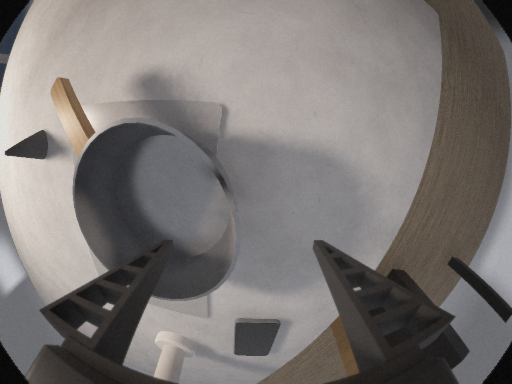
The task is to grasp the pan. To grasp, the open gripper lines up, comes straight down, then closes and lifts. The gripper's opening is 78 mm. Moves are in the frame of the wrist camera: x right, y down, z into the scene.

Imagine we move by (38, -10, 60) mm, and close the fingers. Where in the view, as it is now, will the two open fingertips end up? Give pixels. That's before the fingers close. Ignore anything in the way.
(245, 215) and (332, 213)

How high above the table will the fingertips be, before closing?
30 mm

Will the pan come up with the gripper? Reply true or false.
false

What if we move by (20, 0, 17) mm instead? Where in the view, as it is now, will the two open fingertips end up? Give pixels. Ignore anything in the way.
(213, 239) and (333, 235)

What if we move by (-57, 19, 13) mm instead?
(119, 255) and (216, 267)
